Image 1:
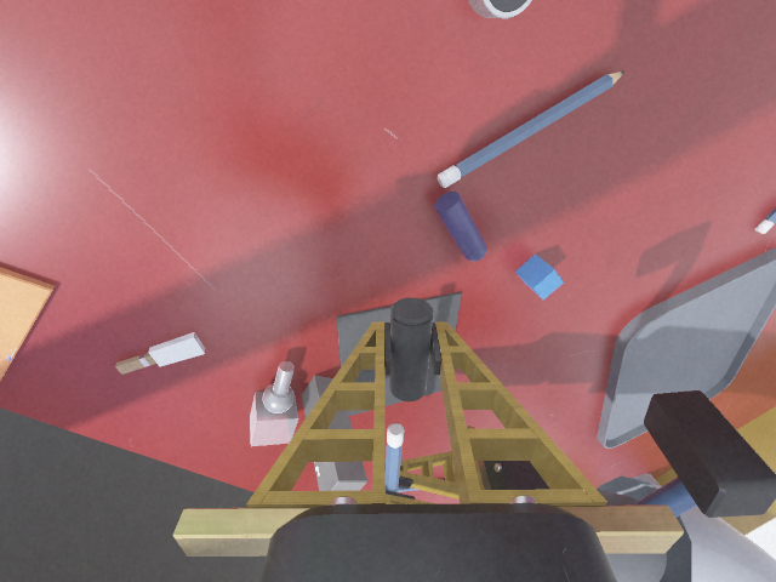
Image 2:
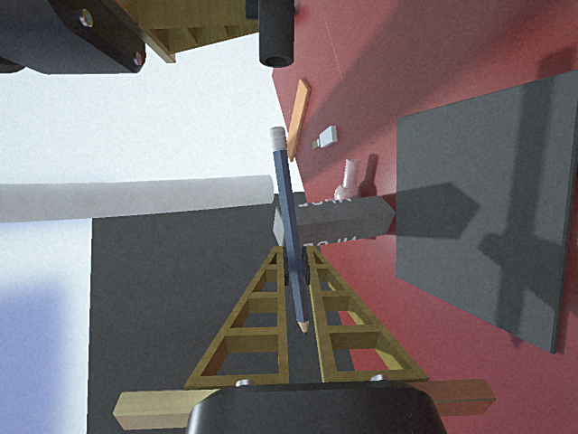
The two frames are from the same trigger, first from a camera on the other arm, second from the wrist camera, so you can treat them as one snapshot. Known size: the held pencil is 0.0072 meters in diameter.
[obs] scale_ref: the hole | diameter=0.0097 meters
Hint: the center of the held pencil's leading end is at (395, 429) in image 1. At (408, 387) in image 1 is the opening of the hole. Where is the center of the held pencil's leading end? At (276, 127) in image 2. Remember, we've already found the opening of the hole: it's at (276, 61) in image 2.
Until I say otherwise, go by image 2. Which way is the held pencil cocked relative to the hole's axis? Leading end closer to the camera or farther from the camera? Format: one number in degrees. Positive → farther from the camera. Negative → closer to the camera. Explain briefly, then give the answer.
If it were straight, the held pencil would be seen about 81° from end-on
It's seen about 82° from end-on
Its rear end leans 82 - 81 = 1° farther from the camera, so its leading end points closer to the camera
=> -1
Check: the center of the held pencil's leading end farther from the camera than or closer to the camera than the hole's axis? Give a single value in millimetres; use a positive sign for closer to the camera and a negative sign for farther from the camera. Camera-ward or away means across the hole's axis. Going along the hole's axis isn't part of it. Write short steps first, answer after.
Image 2: leading end at (276, 127), hole at (276, 61)
Image 1: leading end at (395, 429), hole at (408, 387)
Let g be the gap along the axis, d the offset away from image 2's camera, and s the offset to the right in image 2
s ≈ -0.3 mm
In image 2 it looks 24.8 mm out along the axis: 0.94 g + 0.34 d = 24.8
In image 1 it looks -4.4 mm across the axis (right is positive): -0.99 d - 0.11 s = -4.4
Solving: g = 24.8 mm, d = 4.5 mm
=> -4.5
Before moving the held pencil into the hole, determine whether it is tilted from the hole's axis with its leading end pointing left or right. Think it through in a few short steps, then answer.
Leading end at (276, 127)
50 mm back along its center line: (292, 238)
If it were straight, that would be at (277, 240)
The difference has a component of 15.0 px right
At about 2.17 px/mm, that's 15.0 / 2.17 = 6.9 mm
Its rear end leans asin(6.9 / 50) = 8° that way, so its leading end points left
=> Left
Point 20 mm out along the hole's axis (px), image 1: (406, 421)
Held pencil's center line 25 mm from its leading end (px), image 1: (393, 456)
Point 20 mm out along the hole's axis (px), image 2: (276, 113)
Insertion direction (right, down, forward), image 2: [0.00, -0.99, -0.15]
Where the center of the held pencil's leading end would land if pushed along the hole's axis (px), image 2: (276, 65)
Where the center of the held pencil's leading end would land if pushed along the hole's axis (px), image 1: (396, 388)
